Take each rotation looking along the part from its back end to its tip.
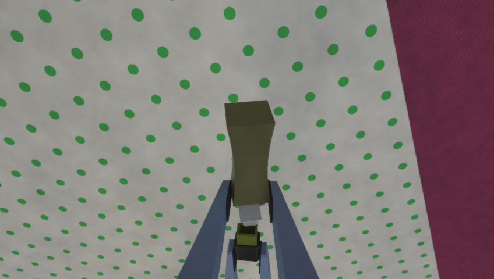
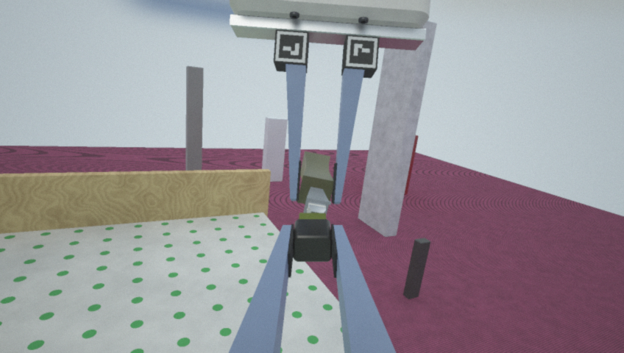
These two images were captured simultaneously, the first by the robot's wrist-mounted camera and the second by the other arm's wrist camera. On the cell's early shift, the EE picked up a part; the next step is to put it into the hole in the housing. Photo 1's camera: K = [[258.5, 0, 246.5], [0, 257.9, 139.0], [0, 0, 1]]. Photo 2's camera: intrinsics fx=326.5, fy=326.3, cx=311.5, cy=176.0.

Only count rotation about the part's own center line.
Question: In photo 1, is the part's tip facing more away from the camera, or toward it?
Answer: Away
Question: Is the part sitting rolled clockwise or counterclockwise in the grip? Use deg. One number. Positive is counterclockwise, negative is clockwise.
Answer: +8
